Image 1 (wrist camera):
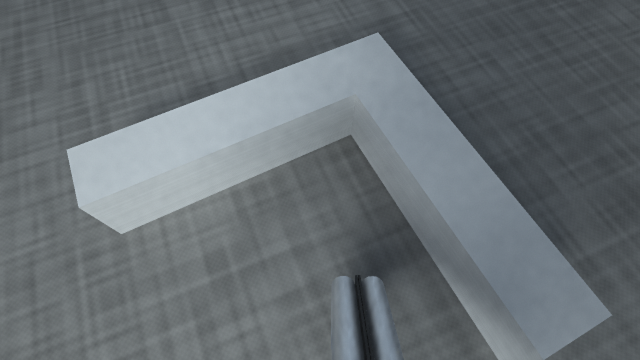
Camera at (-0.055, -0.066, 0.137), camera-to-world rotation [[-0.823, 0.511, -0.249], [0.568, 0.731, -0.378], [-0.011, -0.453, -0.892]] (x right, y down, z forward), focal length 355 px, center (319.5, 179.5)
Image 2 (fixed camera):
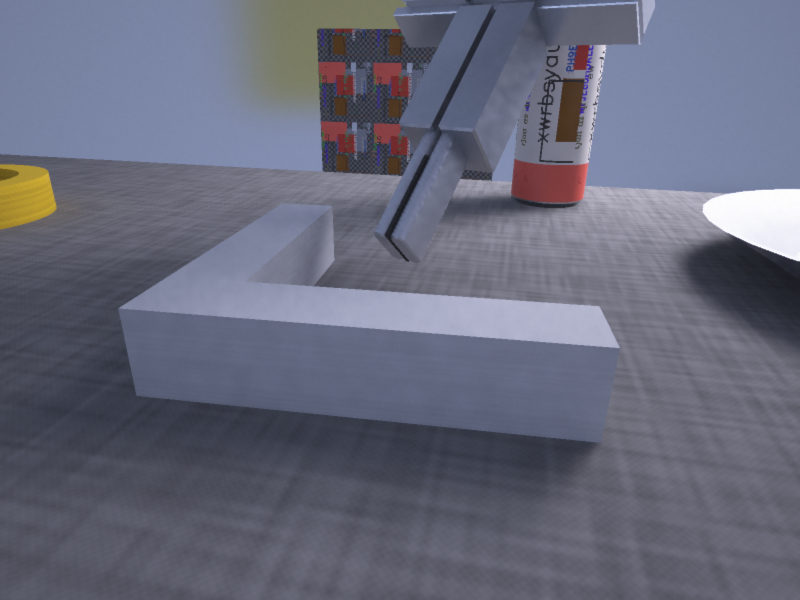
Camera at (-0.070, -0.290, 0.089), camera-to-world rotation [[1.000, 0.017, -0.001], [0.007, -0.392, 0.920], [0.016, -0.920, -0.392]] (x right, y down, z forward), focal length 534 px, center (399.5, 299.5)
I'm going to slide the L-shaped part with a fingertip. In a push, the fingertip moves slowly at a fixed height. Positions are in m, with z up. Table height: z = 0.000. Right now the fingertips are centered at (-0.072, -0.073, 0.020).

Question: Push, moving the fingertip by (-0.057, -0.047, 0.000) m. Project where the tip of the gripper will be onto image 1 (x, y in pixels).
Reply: (398, 120)

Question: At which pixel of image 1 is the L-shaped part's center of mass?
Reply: (335, 160)

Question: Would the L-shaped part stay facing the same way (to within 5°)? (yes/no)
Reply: no
